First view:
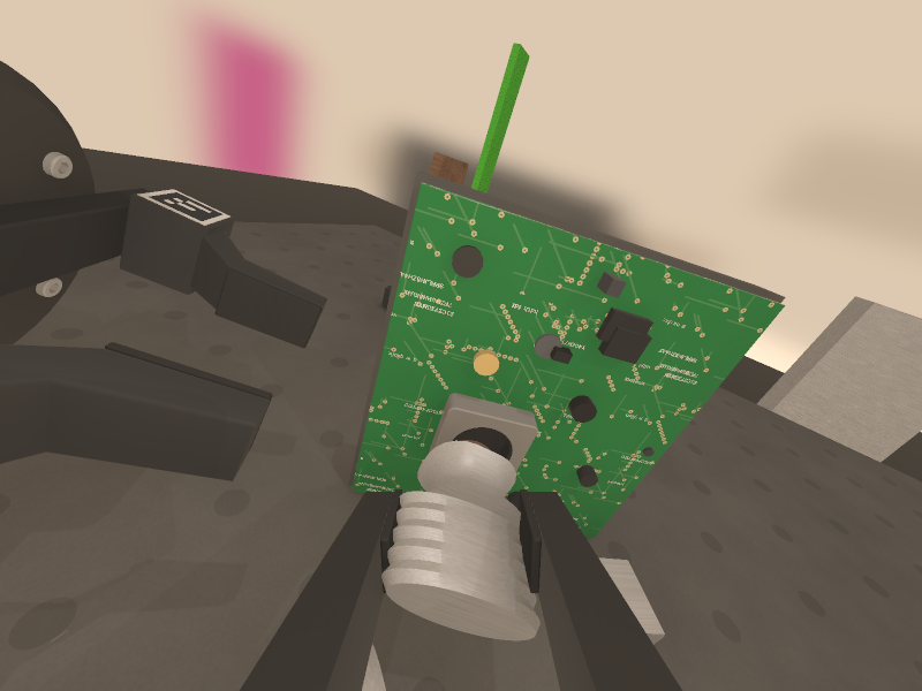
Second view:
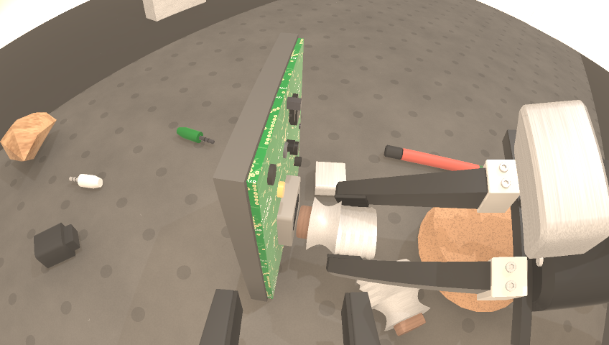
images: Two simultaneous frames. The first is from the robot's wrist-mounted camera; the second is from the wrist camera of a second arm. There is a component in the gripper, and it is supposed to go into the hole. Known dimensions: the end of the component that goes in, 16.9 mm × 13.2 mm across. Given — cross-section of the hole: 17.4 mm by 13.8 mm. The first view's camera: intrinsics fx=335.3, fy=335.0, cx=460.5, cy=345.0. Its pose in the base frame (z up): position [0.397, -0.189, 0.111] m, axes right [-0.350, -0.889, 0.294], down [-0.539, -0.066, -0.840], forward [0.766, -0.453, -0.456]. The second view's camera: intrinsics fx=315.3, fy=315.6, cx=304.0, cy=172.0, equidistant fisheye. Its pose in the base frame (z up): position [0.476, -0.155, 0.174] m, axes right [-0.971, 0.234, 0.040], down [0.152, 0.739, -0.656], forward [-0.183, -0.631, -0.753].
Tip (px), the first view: [467, 460]
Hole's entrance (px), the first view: [480, 451]
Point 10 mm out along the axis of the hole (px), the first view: [482, 479]
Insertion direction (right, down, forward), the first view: [0.00, -0.48, 0.88]
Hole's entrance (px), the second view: [296, 212]
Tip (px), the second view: [299, 221]
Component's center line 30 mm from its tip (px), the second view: [357, 230]
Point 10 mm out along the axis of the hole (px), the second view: [315, 214]
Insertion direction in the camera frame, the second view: [-0.99, -0.13, 0.06]
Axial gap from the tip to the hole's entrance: 2.1 mm
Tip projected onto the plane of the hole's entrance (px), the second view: [294, 220]
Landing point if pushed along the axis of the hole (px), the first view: [466, 455]
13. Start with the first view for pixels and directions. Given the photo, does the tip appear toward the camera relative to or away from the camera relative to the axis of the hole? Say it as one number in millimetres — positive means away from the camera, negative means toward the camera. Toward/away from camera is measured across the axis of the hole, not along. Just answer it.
1.3
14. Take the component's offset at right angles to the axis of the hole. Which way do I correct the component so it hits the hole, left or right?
right
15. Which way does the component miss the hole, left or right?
left
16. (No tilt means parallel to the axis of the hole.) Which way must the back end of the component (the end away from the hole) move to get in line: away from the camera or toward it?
Away from the camera
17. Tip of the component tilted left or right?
Right
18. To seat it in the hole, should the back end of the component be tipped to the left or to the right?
right
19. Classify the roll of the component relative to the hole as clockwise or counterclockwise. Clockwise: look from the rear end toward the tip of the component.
Clockwise
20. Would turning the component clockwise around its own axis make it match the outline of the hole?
No
